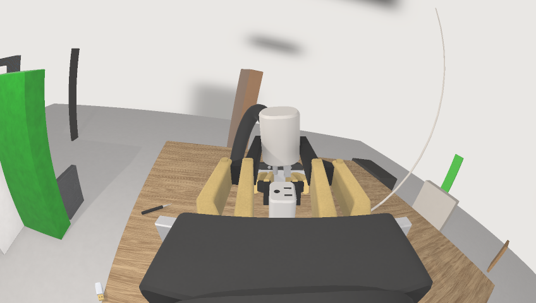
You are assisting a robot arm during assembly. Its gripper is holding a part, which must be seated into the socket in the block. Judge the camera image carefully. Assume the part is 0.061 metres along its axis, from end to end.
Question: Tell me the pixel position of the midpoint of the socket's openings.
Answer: (282, 191)
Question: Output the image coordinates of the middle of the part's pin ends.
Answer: (281, 173)
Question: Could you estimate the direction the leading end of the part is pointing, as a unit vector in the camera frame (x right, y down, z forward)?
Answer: [0.06, 0.88, 0.46]
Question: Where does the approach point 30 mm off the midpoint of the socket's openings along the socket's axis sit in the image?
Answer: (283, 164)
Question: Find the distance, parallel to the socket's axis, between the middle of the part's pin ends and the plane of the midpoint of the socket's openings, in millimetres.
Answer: 20.1 mm
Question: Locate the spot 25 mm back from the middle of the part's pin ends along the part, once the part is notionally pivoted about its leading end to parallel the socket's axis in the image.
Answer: (282, 148)
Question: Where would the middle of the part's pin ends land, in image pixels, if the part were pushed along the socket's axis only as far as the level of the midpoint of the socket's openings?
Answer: (281, 191)
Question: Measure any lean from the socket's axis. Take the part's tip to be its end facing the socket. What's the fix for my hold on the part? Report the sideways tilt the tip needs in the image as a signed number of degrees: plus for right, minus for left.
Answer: -3°
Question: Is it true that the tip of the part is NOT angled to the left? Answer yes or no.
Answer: yes
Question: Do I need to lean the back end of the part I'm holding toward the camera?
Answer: No.
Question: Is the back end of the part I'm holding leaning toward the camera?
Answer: Yes.
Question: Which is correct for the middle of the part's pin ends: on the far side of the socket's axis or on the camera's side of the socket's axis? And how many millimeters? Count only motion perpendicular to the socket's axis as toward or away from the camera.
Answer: Far side, 0.3 mm
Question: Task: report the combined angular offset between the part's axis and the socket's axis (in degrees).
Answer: 7°
